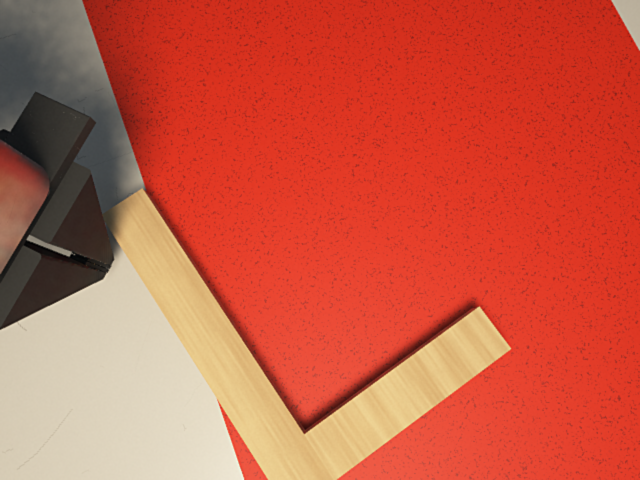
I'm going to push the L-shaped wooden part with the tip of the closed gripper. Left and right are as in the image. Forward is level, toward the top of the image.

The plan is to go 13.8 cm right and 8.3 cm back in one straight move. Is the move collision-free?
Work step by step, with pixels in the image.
Path of the gripper's tip: [102, 266] to [384, 441]
Height above the table: 0.7 cm to 0.7 cm
After 1.3 cm, a finger hits the L-shaped wooden part at [135, 269].
Answer: No
